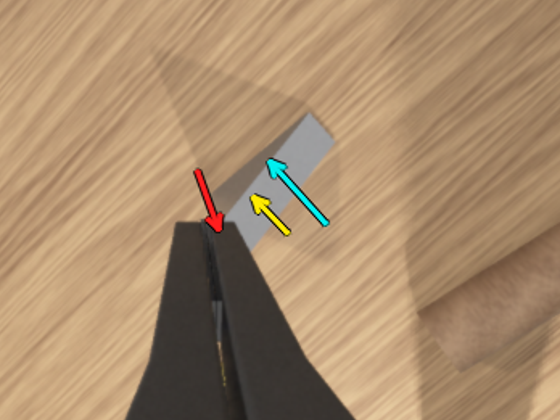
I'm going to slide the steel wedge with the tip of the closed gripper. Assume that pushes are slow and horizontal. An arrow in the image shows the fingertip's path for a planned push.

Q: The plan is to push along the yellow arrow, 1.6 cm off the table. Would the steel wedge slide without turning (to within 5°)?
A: No.
